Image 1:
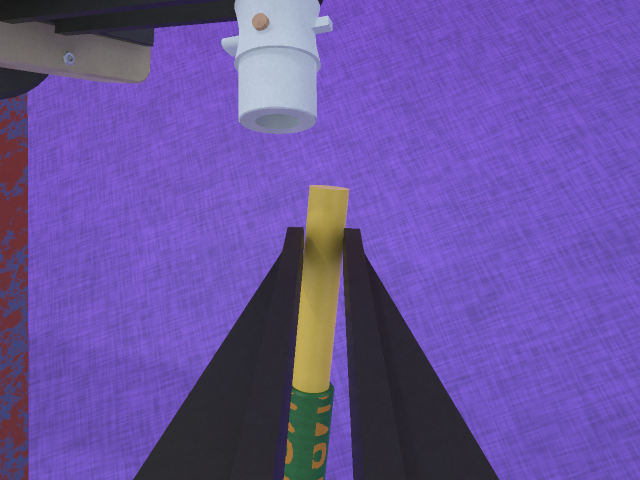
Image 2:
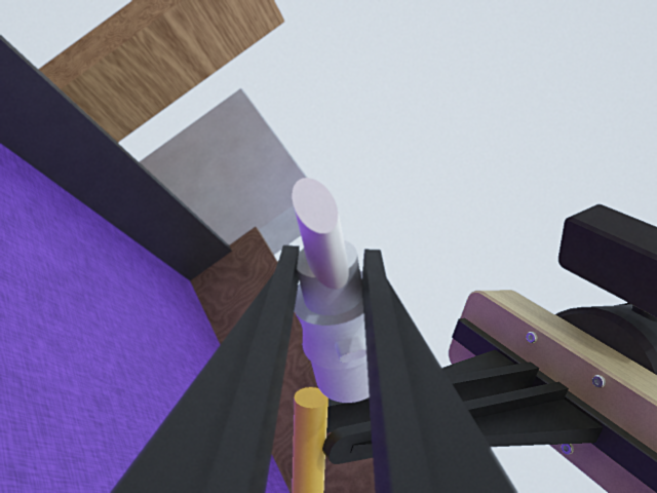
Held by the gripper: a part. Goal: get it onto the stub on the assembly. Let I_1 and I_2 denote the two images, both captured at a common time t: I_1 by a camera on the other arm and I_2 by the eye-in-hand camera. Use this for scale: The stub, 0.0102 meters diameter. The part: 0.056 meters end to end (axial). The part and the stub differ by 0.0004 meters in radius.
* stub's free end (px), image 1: [329, 187]
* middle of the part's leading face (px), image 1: [277, 121]
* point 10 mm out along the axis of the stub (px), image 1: [333, 148]
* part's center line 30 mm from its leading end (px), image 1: [277, 6]
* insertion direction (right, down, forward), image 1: [-0.09, 0.98, 0.17]
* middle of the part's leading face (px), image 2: [350, 375]
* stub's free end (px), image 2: [311, 397]
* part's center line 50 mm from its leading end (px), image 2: [319, 226]
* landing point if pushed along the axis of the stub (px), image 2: [347, 420]
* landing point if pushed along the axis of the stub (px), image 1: [273, 183]
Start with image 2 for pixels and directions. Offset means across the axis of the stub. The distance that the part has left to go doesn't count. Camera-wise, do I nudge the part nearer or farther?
farther
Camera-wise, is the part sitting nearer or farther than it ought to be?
nearer
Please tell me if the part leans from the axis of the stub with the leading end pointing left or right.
right
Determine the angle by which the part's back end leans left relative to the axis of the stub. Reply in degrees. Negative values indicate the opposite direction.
11
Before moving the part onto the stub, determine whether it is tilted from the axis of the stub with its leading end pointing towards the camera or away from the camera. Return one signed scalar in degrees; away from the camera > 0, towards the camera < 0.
15
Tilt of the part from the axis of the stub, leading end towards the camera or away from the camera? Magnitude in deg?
away, 15 deg
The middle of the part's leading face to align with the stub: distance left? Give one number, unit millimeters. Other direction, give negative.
11
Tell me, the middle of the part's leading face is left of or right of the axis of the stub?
right
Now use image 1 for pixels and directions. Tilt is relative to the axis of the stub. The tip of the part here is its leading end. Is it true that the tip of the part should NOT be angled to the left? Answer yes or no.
no
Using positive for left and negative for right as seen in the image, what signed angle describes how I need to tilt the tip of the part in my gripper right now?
5°
